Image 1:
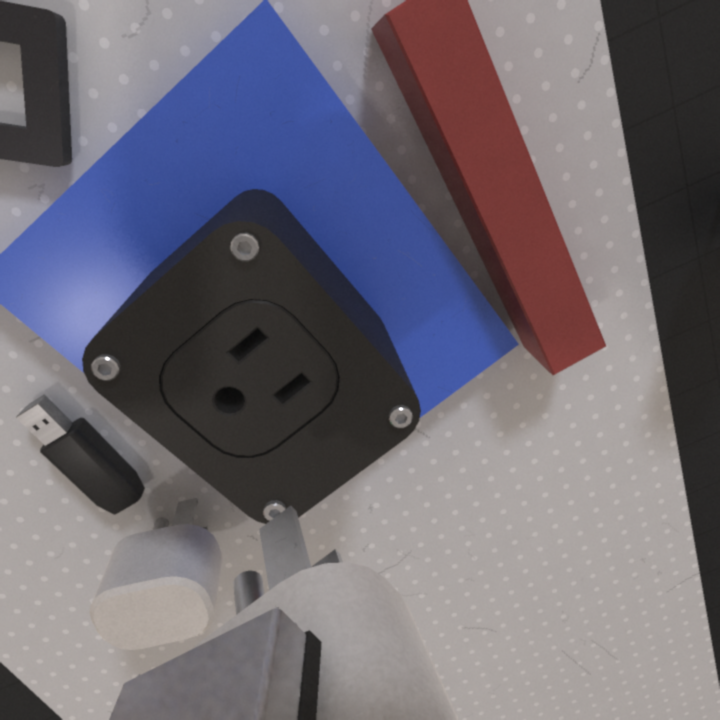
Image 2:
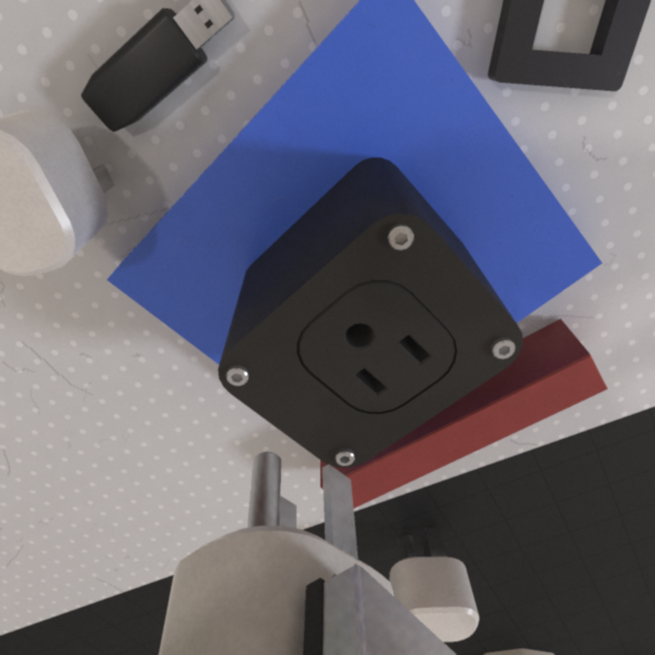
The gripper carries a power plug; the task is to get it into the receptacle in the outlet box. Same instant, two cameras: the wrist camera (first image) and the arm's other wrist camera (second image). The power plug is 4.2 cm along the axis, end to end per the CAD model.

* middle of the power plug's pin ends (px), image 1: (275, 558)
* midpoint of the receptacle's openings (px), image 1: (251, 383)
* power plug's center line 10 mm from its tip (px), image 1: (284, 605)
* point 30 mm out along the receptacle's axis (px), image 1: (238, 473)
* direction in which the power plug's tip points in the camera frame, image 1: [-0.27, -0.38, 0.88]
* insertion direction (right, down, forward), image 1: [-0.12, -0.40, 0.91]
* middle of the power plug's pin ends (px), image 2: (290, 473)
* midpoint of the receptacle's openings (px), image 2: (377, 352)
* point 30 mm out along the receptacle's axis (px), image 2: (395, 453)
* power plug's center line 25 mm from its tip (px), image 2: (287, 631)
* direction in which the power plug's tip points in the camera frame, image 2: [-0.04, -0.64, 0.76]
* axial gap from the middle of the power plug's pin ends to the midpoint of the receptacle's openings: 29 mm
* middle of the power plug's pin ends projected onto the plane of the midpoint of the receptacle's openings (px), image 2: (295, 375)
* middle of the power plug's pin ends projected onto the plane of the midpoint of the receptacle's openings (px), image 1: (278, 460)
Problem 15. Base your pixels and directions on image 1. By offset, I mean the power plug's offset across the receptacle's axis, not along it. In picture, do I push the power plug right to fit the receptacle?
No
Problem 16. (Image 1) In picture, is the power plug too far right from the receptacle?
Yes
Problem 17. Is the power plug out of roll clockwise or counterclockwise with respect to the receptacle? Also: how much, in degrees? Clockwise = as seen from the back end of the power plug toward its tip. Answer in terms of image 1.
clockwise, 5.0 deg
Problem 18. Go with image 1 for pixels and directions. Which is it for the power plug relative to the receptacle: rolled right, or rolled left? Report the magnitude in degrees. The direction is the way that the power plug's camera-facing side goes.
right, 5.0 deg
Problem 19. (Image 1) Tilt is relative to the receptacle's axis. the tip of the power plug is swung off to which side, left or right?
left
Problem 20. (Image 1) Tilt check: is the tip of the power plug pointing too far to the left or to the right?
left
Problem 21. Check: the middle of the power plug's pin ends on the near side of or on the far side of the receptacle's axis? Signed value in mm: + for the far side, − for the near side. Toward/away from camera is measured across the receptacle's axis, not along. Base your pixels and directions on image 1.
18
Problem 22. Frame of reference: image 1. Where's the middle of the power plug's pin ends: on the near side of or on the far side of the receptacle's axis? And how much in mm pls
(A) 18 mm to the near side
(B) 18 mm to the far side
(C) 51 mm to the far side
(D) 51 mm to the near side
B
